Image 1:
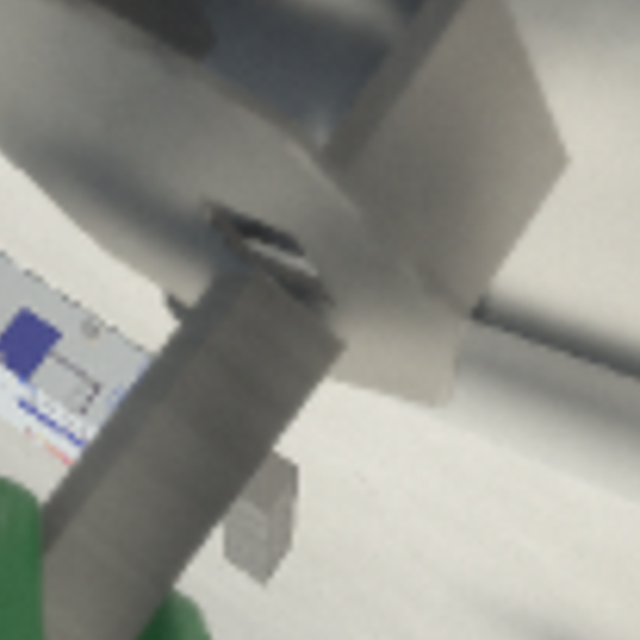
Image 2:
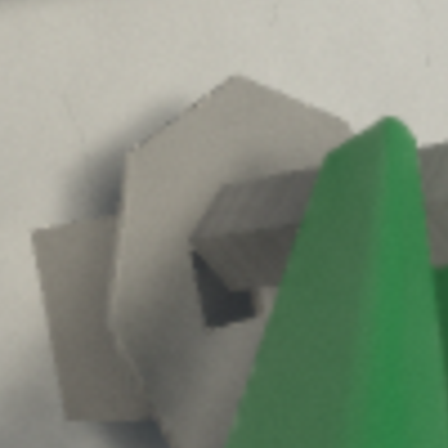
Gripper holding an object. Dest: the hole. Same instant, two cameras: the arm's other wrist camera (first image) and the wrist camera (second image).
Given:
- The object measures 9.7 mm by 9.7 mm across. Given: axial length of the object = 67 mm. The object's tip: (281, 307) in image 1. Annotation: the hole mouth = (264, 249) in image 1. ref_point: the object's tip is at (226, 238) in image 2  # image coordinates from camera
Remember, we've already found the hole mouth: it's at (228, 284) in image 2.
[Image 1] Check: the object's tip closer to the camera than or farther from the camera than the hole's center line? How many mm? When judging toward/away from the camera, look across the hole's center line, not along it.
4.6 mm farther
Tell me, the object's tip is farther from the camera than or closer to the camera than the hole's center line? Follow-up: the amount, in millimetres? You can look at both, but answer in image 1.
4.6 mm farther
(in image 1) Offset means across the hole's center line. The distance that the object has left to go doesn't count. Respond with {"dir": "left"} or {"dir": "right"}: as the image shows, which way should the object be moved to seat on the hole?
{"dir": "left"}
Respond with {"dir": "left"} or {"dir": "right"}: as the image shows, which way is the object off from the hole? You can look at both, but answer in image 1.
{"dir": "right"}
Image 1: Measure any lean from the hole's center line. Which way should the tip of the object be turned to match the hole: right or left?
Left
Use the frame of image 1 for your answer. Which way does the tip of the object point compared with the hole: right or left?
Right
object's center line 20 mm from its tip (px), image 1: (138, 500)
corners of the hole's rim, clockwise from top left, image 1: (193, 193), (292, 235), (334, 304), (238, 261)
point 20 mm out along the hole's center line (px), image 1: (123, 449)
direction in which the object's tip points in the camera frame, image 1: [0.61, -0.76, 0.22]
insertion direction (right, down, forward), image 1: [0.58, -0.77, 0.25]
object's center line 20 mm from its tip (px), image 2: (344, 219)
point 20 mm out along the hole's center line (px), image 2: (341, 270)
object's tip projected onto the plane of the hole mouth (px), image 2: (217, 239)
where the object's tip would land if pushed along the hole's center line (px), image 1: (293, 289)
